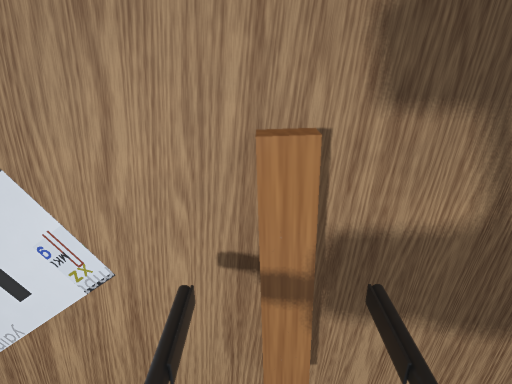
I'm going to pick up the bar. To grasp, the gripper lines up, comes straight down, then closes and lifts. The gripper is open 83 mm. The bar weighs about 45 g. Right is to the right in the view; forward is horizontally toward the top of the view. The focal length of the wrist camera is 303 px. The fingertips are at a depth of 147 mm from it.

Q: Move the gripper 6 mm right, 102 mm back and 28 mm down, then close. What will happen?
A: The fingers miss it, and close on air.
